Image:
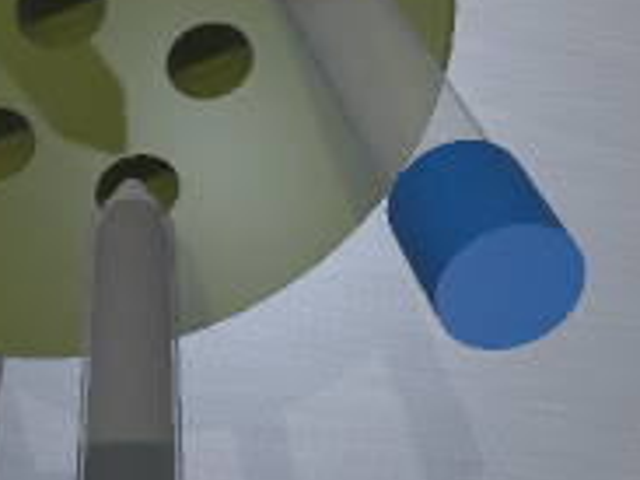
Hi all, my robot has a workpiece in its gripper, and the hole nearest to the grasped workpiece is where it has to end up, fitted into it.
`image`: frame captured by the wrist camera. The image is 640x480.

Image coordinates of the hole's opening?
(137, 190)
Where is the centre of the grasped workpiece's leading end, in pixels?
(132, 186)
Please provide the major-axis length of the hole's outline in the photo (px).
86 px
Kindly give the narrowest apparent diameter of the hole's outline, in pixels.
70 px
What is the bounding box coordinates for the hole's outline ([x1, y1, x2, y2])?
[95, 154, 180, 226]
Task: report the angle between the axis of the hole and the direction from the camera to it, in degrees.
38°
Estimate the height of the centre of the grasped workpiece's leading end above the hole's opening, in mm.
3 mm
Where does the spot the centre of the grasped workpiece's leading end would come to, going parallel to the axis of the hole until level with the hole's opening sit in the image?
(126, 166)
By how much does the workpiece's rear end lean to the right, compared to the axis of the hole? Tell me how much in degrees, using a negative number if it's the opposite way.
-10
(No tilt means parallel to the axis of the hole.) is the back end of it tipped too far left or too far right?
left
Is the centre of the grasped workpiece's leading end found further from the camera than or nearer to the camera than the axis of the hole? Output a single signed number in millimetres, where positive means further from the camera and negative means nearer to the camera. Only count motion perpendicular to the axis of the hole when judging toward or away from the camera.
-3
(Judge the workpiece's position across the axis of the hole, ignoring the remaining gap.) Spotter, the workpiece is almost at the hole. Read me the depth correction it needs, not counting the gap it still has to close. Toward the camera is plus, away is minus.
-3 mm
